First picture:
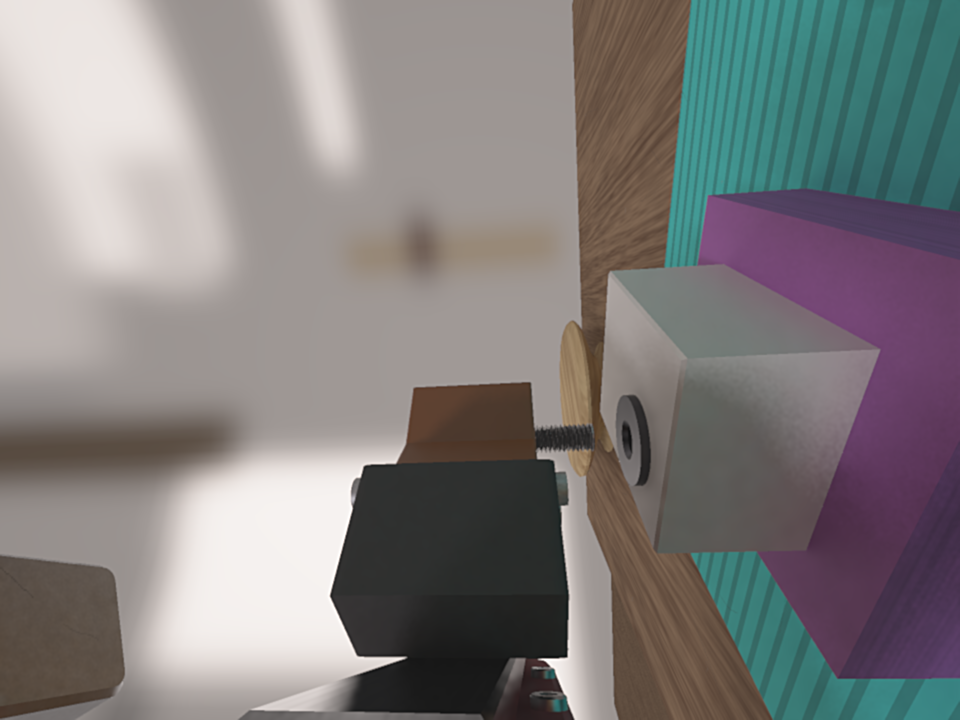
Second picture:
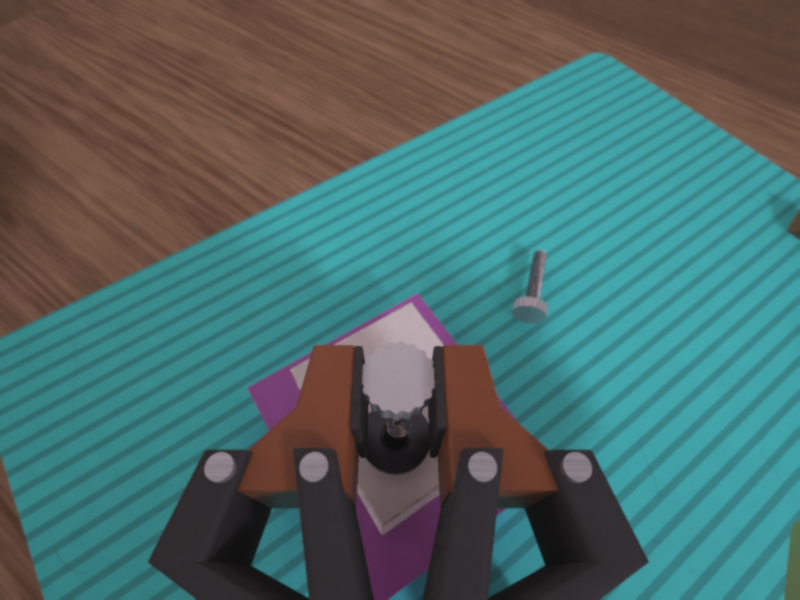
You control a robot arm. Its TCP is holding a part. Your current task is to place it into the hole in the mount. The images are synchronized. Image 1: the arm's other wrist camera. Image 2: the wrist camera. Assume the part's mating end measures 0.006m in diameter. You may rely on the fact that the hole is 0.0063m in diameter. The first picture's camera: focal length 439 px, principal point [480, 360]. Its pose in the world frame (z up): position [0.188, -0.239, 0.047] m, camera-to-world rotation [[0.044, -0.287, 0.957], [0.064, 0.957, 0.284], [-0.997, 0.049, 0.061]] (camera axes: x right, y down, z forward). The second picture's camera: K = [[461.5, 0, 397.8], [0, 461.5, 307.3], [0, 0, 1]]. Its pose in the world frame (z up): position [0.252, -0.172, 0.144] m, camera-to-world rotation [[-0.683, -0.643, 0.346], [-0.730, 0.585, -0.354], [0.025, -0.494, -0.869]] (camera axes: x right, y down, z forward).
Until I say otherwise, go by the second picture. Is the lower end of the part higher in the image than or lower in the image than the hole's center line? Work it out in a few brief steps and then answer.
Tip at [398, 426], hole at [395, 435]
Gap along the axis ≈ 7.1 mm
Pushed straight in, it lands at [397, 433]
Its miss has a component of 2.4 px toward the top of the picture
Scale that way ≈ 3.82 px/mm
Offset = 2.4 / 3.82 = 0.6 mm
So: Higher
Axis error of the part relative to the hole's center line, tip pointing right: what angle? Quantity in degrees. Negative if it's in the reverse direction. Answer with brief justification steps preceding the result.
Tip at [398, 426]
30 mm back along its center line: [398, 382]
If it were straight, that would be at [402, 384]
The difference has a component of 3.9 px left
At about 5.17 px/mm, that's 3.9 / 5.17 = 0.8 mm
Its tail end leans asin(0.8 / 30) = 2° that way, so its tip points right
So: 2
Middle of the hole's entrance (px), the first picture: [626, 439]
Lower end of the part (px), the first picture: [592, 437]
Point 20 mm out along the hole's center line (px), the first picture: [531, 443]
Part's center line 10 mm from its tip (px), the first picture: [544, 438]
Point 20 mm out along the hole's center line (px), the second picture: [397, 413]
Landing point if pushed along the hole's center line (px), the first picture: [626, 435]
